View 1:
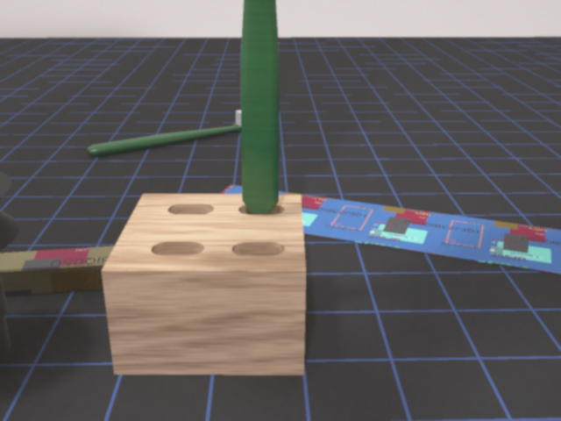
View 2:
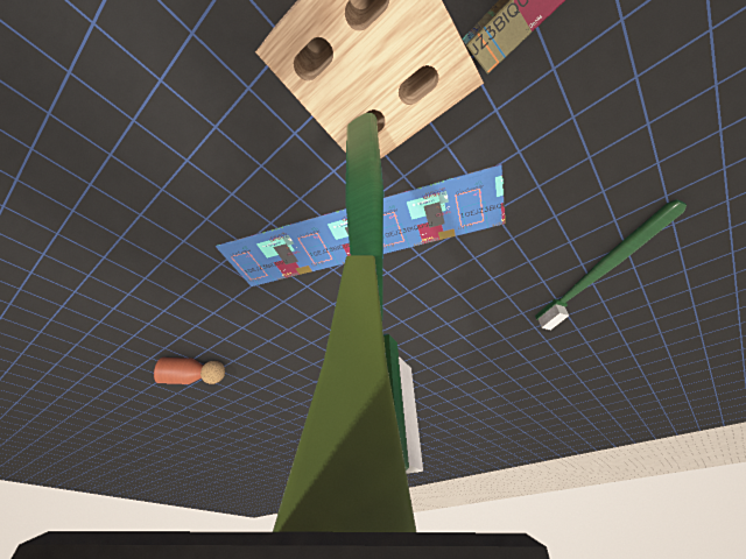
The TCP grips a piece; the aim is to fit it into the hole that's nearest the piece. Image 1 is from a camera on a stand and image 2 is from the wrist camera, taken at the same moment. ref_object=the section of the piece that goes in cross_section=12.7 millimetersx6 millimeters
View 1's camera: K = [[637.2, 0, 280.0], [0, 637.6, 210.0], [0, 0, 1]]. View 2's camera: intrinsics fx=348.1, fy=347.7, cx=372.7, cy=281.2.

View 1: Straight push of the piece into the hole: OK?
No. Swing the piece's back end 3 degrees toward the viewer, pivoting on its leading end. Turn it 10 degrees anticlockwise, as seen from its back end. Move the piece 3.9 mm away from the viewer. Then guide it straight in.

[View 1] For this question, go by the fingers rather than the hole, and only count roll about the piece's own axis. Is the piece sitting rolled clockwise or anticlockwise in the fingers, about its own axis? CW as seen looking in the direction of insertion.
anticlockwise

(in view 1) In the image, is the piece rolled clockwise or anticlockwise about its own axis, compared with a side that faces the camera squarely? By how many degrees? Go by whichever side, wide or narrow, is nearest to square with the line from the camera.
12 degrees clockwise
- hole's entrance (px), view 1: (261, 209)
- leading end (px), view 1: (260, 211)
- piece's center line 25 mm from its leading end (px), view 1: (260, 140)
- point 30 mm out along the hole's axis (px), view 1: (260, 126)
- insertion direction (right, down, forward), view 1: [0.00, 0.92, 0.40]
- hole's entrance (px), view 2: (367, 126)
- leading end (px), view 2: (361, 119)
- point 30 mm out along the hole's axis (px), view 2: (366, 164)
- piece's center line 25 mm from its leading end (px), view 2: (362, 153)
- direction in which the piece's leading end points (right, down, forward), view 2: [-0.04, -0.77, 0.64]
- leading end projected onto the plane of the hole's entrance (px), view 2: (361, 119)
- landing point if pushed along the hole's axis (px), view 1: (260, 213)
